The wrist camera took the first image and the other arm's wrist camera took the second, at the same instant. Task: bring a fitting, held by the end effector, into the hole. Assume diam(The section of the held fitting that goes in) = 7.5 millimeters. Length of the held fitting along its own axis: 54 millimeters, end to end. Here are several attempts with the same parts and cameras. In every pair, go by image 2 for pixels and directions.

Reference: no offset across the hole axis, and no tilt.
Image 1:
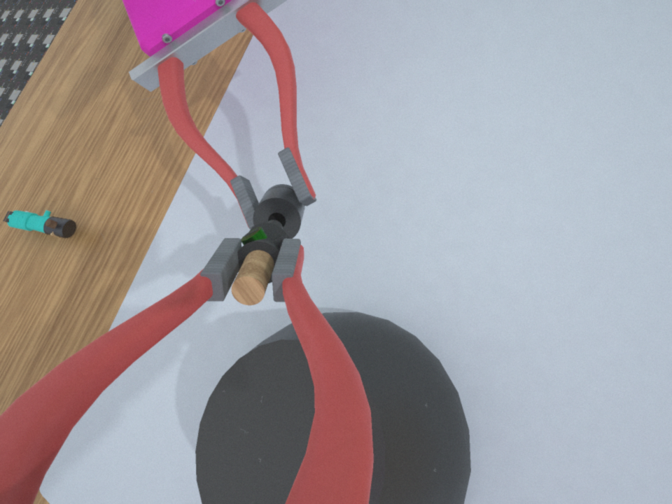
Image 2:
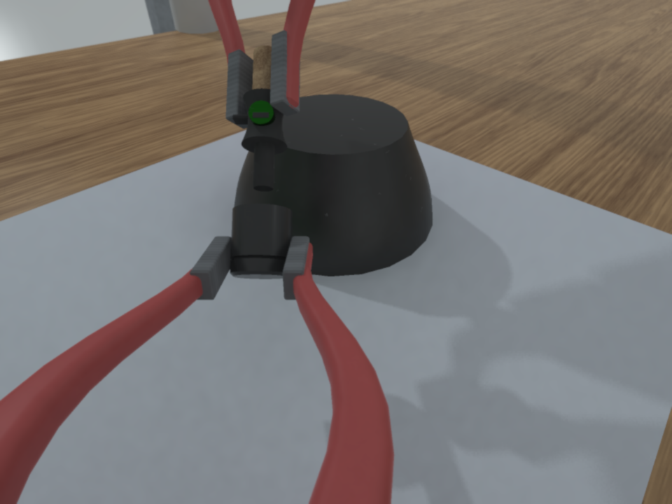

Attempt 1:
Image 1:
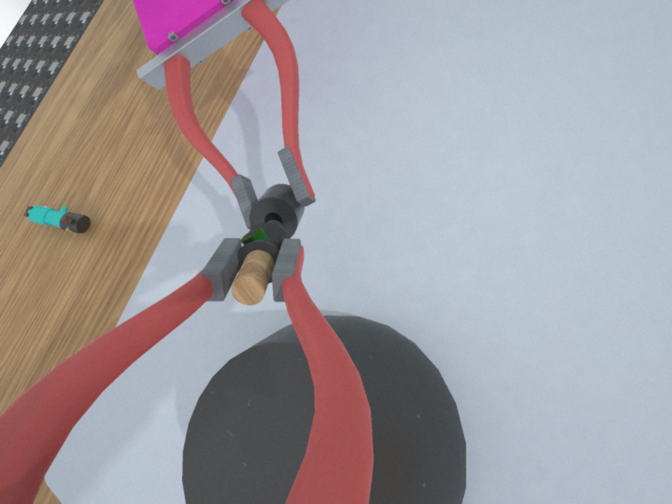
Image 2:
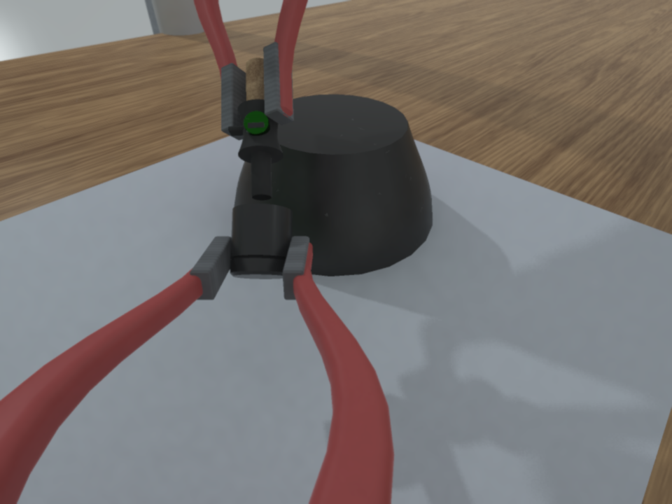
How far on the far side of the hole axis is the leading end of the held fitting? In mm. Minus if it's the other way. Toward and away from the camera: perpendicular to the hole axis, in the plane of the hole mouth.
2
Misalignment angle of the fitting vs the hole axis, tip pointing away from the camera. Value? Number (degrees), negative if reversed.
-2
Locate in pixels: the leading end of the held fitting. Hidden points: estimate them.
(261, 197)
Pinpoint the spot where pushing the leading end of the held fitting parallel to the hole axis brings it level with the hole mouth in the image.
(261, 212)
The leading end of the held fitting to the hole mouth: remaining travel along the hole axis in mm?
6 mm

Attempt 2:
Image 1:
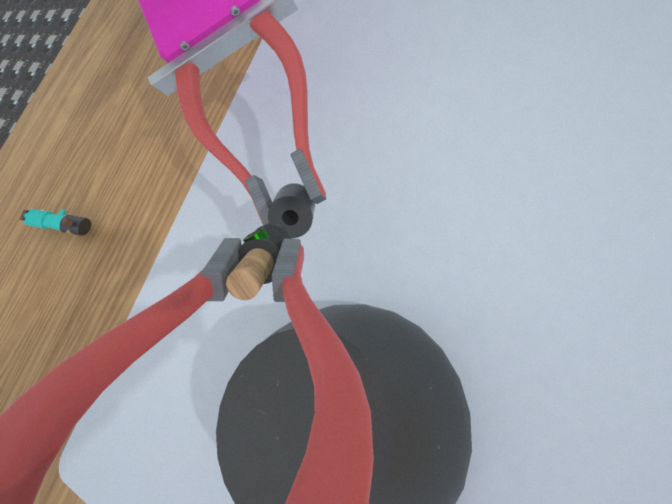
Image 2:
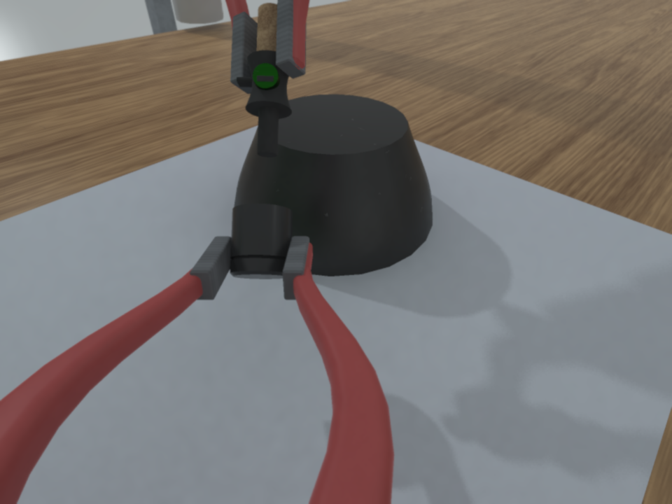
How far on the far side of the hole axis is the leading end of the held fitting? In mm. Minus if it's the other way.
-2
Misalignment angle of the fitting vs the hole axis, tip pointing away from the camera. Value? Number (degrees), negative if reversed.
6
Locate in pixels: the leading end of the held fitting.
(267, 154)
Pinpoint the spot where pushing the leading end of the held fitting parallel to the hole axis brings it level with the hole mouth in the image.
(265, 210)
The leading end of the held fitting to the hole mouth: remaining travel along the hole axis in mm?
21 mm
